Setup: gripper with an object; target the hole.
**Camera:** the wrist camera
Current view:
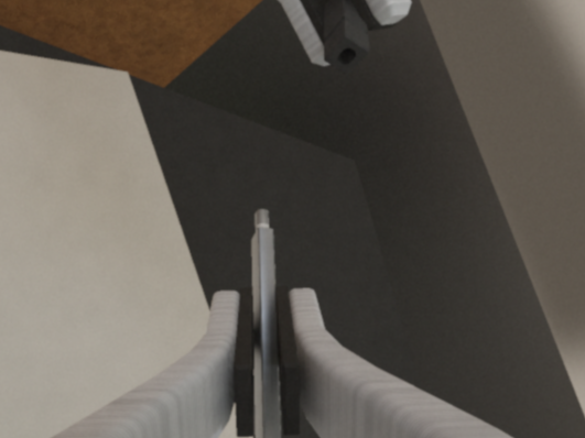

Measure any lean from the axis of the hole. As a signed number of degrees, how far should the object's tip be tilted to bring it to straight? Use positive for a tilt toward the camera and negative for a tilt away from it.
-16°
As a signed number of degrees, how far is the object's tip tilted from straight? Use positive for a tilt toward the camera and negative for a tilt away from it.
+16°
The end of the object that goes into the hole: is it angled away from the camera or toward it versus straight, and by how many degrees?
Toward the camera, 16°
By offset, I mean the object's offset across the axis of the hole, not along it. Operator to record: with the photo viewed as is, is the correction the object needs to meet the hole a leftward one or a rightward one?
Rightward
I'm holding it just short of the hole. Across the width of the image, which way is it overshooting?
To the left.
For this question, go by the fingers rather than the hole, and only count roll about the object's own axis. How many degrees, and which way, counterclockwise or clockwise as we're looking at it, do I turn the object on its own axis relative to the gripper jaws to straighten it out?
13 degrees counterclockwise
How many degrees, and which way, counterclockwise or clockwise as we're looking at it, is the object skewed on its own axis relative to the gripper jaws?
13 degrees clockwise
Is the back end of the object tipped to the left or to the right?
right
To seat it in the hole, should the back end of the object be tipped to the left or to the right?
left
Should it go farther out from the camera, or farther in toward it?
Farther in toward the camera, 24 mm.
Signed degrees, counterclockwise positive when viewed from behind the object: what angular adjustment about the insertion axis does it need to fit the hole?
-19
